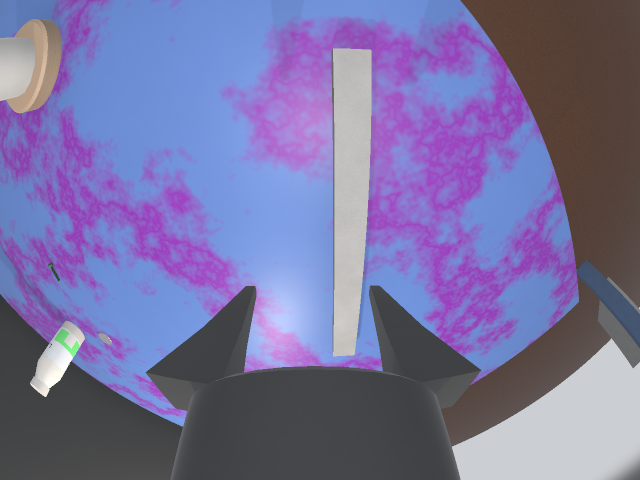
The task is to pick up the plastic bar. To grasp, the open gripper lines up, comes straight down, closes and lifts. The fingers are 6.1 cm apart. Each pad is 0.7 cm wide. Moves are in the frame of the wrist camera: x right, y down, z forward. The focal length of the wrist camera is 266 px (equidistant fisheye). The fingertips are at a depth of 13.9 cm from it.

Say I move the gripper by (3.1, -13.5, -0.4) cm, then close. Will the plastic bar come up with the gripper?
Yes.
